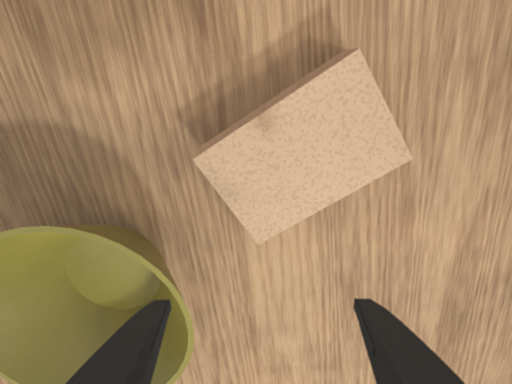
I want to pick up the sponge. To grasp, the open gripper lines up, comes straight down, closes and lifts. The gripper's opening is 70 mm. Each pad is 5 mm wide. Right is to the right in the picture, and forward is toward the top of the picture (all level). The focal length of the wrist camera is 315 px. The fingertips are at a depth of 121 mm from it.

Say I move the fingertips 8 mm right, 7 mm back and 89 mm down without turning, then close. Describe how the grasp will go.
It slips out as the fingers close.
